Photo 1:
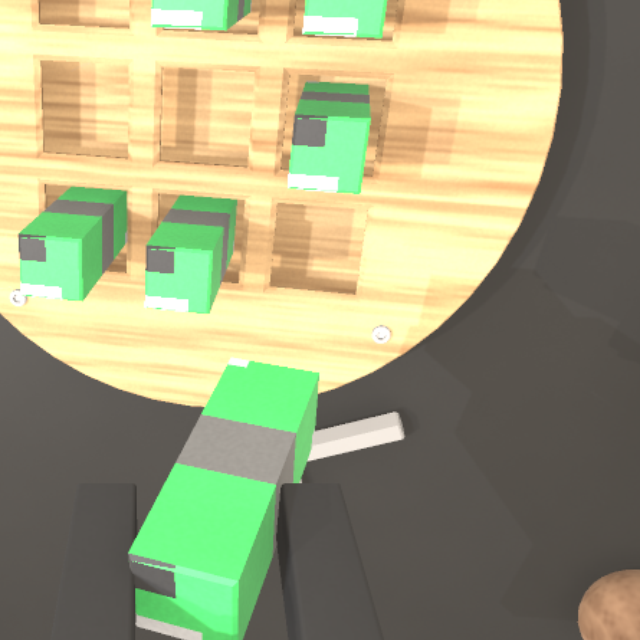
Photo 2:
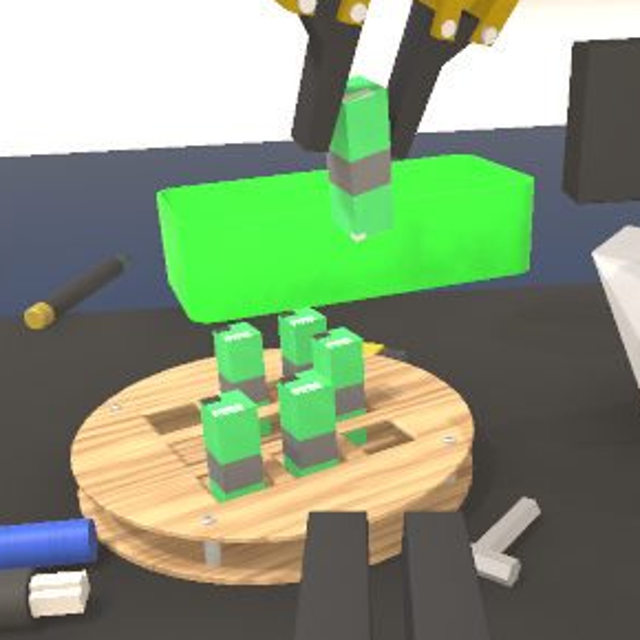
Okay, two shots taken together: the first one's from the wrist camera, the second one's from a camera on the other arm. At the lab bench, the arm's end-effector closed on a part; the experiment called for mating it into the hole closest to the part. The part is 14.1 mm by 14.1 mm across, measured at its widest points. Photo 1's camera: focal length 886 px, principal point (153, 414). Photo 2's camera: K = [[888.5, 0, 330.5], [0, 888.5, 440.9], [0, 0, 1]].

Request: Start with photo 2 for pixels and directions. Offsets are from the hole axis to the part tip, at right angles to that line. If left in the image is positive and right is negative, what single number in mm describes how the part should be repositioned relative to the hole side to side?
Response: -3.0 mm
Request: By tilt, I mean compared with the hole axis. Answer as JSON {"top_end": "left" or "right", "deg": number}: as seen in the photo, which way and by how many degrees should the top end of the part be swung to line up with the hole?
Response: {"top_end": "right", "deg": 2}
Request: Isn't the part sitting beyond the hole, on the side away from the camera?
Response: No
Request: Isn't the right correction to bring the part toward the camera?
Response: No
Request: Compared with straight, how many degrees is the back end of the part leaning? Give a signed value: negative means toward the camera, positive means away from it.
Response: -14°
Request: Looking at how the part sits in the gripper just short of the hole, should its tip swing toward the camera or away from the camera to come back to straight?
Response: Its tip should swing 14° toward the camera.
